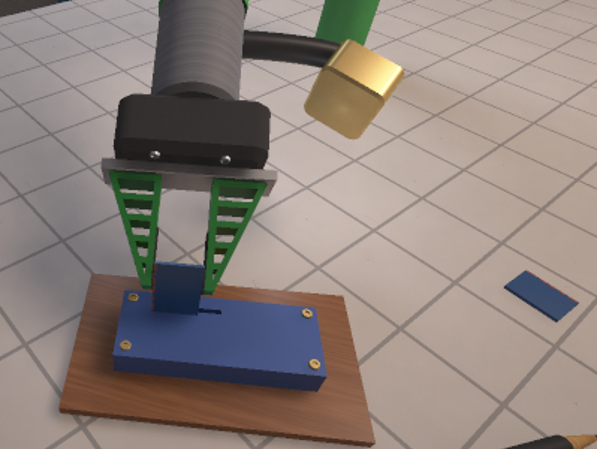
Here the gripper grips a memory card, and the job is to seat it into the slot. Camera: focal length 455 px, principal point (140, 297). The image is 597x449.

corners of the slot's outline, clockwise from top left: (174, 305), (221, 310), (221, 314), (174, 310)
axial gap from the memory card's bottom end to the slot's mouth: 2 mm
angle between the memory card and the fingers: 56 degrees
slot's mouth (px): (198, 310)
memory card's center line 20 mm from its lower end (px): (177, 283)
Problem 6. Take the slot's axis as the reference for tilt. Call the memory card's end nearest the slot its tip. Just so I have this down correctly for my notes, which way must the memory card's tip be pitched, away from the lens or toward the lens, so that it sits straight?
Away
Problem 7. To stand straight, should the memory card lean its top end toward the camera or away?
toward
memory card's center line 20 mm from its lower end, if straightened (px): (177, 287)
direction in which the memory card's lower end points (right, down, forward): [-0.03, 0.73, 0.69]
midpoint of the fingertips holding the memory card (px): (177, 290)
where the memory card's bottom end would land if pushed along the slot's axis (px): (174, 314)
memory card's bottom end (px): (174, 312)
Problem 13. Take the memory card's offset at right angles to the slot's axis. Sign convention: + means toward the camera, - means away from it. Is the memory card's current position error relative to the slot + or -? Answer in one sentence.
The error is +.
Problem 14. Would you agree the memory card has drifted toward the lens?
Yes
